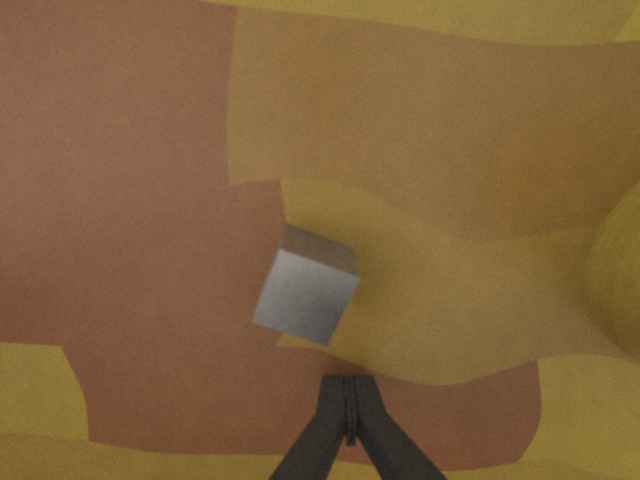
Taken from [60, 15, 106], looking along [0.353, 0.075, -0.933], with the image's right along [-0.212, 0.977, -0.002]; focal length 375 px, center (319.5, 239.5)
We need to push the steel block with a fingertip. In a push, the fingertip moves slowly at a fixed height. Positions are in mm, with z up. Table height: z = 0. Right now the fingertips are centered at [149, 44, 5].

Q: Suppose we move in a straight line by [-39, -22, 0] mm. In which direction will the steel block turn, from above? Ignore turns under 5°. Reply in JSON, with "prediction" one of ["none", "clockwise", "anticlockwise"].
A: {"prediction": "anticlockwise"}

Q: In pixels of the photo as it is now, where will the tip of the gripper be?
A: [306, 274]
